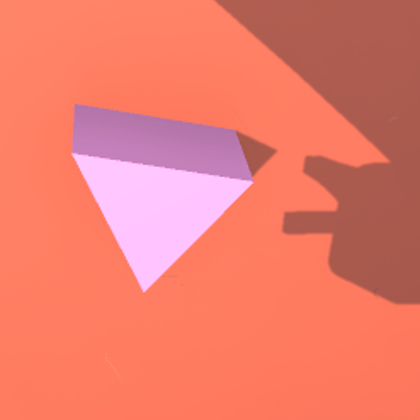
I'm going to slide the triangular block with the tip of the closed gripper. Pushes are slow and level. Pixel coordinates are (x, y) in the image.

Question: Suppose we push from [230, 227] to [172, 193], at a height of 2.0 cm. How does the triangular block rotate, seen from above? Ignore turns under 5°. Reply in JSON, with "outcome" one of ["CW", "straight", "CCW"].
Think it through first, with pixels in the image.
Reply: In the image, it goes mostly left.
The center of mass is at [153, 183].
The push's line passes through the center of mass.
Pushing left, through the center of mass, slides it with almost no turn.
Answer: {"outcome": "straight"}
